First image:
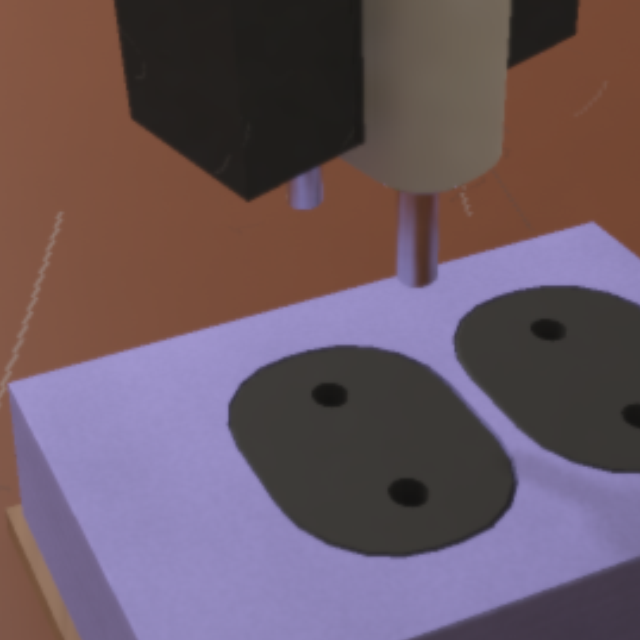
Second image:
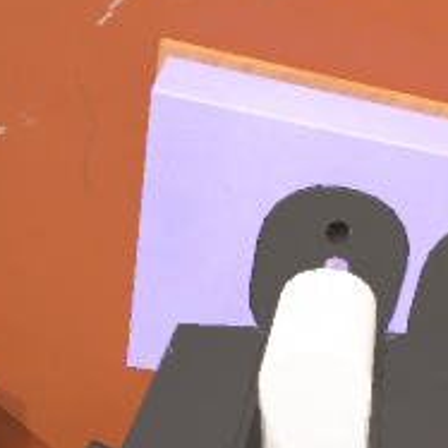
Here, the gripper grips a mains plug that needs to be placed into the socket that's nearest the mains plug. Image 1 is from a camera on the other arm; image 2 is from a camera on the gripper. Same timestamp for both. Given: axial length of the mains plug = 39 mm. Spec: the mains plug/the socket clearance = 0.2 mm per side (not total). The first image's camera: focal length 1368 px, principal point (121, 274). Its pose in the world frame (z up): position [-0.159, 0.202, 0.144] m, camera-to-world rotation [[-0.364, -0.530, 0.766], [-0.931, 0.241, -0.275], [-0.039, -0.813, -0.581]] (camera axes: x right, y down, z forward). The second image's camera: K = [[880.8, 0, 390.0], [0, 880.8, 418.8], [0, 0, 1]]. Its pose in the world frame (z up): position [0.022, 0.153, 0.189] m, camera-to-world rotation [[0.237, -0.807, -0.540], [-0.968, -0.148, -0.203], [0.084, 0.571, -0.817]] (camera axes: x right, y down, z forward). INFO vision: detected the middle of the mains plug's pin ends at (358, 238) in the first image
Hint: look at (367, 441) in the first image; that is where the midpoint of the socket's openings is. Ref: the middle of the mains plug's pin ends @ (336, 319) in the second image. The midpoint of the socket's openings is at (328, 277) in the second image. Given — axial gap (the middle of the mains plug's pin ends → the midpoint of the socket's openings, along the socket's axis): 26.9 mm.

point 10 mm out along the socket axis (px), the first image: (373, 378)
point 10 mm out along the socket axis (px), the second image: (329, 300)
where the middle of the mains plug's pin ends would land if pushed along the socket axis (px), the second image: (331, 254)

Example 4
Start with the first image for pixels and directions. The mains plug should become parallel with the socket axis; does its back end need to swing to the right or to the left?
right

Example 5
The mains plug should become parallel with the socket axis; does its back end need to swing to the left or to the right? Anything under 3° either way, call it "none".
right
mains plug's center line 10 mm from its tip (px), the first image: (356, 165)
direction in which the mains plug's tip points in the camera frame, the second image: [0.02, -0.57, 0.82]

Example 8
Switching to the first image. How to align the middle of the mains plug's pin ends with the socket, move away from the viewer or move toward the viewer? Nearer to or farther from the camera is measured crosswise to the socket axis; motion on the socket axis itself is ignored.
toward

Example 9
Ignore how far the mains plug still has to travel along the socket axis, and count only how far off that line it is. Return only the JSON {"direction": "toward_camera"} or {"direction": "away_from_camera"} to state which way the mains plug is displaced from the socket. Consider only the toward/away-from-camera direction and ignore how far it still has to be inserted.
{"direction": "away_from_camera"}
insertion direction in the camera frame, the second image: [-0.08, -0.57, 0.82]
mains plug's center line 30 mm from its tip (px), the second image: (321, 420)
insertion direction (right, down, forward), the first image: [0.04, 0.81, 0.58]

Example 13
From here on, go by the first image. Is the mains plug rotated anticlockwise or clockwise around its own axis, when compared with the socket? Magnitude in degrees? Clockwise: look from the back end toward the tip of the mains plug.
anticlockwise, 12°

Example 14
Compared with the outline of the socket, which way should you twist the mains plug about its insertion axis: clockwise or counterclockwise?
Twist it clockwise.

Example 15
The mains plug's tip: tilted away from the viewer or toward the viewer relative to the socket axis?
away

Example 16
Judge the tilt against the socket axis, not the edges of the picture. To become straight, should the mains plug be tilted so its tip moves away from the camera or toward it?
It should be tilted so its tip moves toward the camera.
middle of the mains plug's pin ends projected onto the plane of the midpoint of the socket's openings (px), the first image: (345, 417)

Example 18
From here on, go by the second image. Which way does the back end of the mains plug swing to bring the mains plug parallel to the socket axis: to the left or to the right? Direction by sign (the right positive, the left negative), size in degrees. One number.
6

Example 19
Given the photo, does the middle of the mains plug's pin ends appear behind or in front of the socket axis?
in front
